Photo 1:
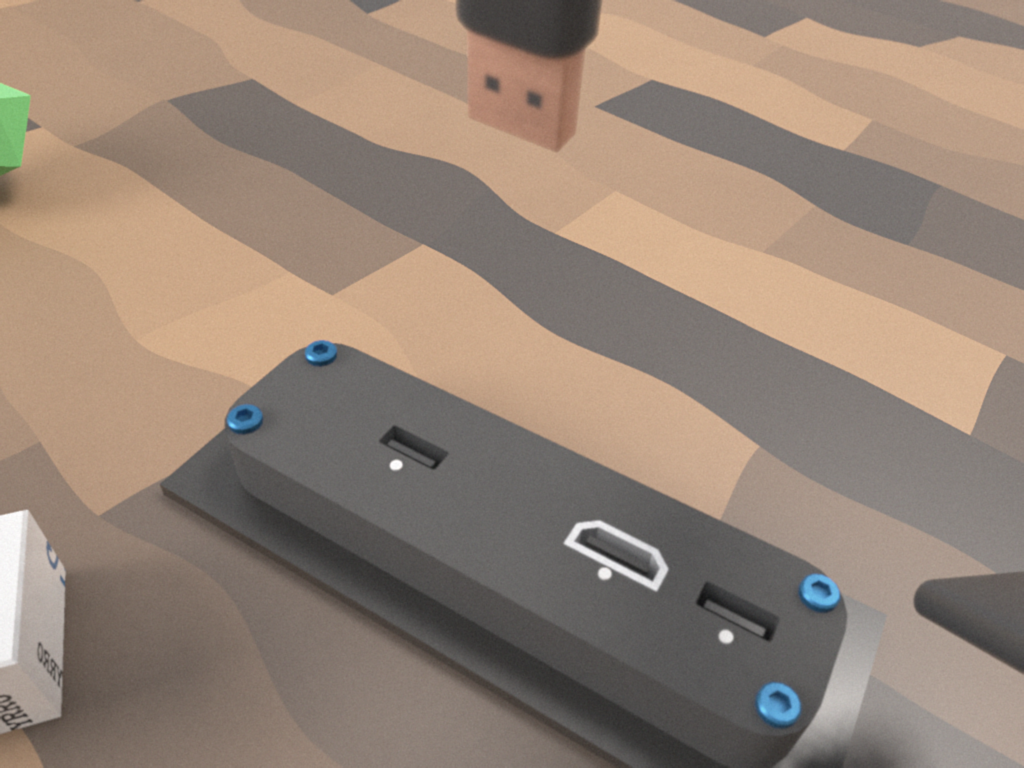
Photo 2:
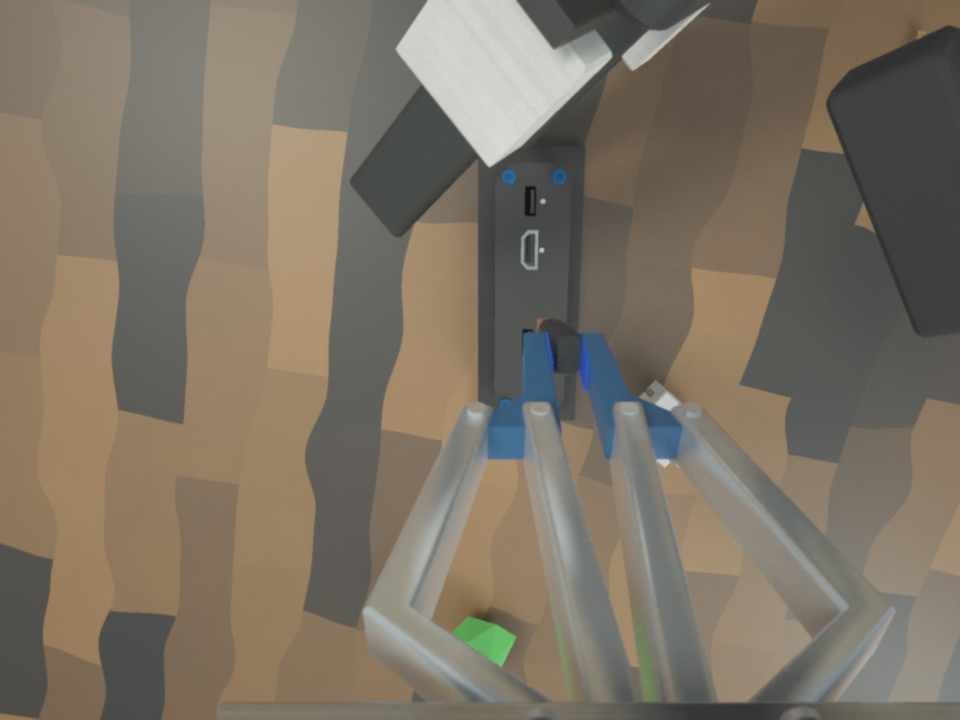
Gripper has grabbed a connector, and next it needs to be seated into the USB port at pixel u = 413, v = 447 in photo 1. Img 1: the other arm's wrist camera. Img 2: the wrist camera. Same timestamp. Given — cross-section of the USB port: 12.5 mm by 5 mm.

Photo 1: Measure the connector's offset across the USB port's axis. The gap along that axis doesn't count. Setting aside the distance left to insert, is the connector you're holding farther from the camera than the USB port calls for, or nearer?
Nearer

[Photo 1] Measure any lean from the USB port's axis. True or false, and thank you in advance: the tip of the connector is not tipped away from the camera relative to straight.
False

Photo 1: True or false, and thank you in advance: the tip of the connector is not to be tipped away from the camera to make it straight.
True

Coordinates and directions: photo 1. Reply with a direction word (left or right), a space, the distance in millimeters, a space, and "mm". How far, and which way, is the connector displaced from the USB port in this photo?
right 15.4 mm

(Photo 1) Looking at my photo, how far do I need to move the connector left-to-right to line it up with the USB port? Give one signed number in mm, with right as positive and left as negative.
-15.4 mm

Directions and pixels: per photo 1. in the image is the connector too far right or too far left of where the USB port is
too far right
